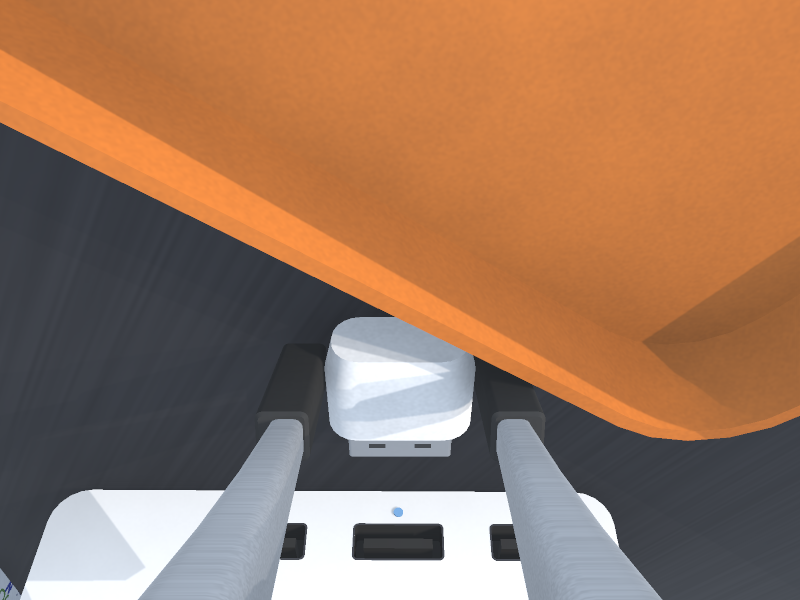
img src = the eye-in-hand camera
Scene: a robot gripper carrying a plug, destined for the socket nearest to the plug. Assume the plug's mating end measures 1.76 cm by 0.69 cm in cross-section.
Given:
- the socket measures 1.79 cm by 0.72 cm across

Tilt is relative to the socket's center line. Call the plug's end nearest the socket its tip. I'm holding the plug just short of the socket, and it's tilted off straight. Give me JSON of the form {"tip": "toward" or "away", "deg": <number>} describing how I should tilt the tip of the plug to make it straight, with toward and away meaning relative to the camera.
{"tip": "away", "deg": 5}

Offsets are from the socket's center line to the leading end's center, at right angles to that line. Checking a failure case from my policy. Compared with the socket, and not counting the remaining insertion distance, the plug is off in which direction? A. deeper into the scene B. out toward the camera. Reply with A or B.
A
